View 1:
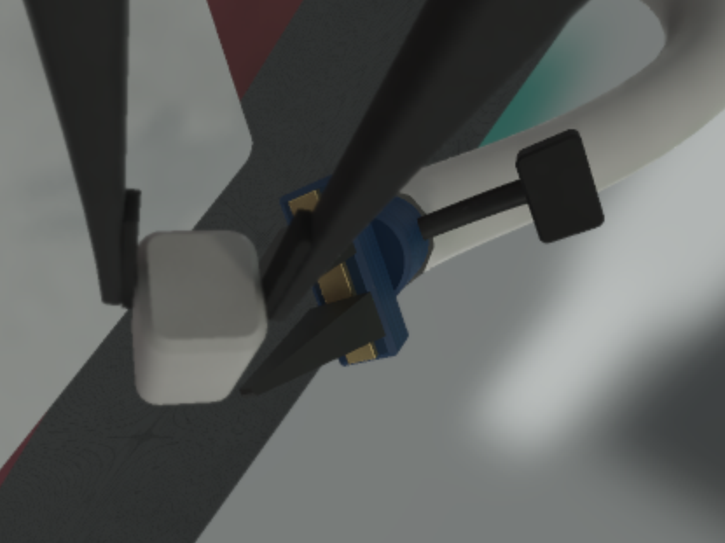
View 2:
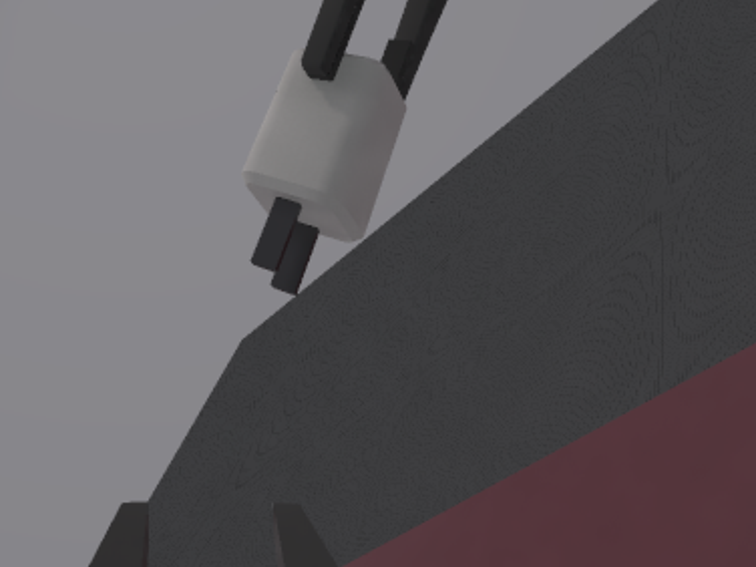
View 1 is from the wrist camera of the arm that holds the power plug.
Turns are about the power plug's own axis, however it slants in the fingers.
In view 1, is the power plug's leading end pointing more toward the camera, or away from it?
Away
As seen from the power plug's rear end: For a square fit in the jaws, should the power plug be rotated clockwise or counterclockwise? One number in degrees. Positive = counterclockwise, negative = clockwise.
-8
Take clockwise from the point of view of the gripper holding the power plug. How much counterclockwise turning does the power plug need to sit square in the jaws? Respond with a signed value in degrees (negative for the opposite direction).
-8
